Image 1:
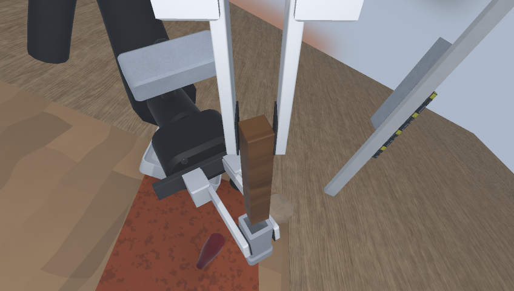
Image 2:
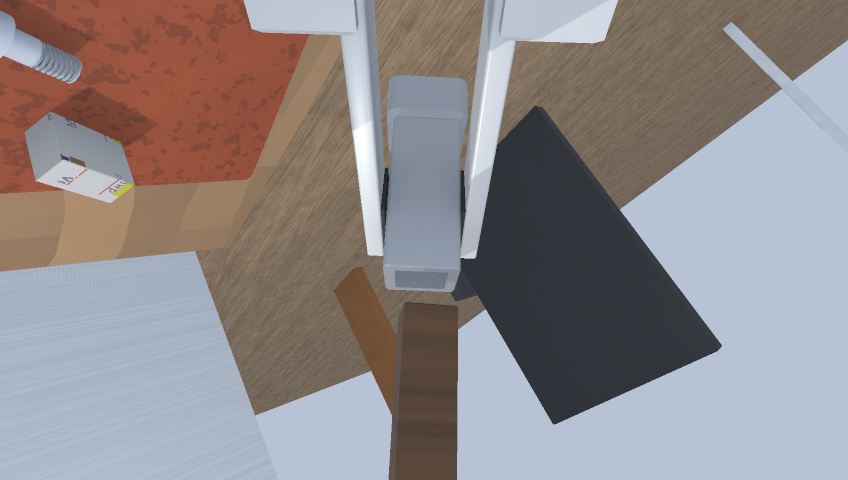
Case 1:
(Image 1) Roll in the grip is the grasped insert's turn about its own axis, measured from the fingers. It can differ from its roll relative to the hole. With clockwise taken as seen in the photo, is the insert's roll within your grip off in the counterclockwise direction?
Yes

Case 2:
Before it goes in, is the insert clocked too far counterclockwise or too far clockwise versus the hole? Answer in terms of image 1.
clockwise

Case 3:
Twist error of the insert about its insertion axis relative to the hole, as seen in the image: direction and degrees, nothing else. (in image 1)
clockwise 7°

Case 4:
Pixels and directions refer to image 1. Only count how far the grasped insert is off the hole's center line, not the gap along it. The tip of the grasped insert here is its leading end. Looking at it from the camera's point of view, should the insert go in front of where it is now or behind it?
front

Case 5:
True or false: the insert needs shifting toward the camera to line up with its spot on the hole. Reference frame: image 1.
True
